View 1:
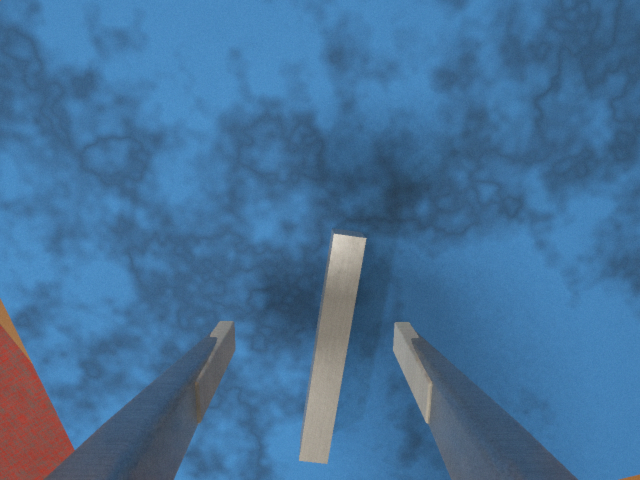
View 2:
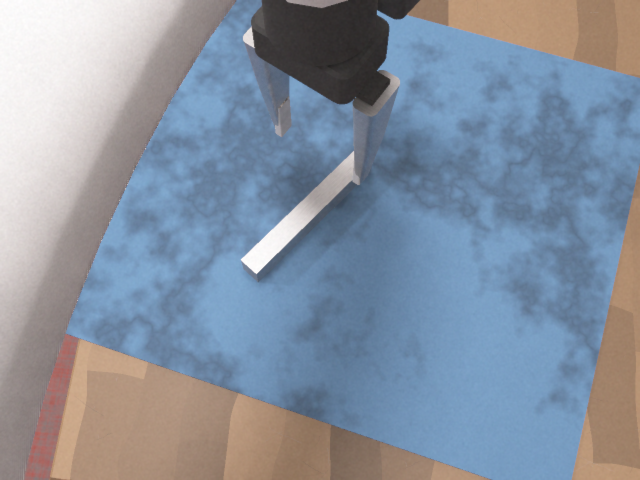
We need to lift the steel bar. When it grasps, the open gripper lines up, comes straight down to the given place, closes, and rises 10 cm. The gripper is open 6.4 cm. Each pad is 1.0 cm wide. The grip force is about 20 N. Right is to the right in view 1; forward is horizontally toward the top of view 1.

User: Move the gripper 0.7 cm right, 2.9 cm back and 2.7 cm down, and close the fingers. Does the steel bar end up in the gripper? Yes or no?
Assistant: No
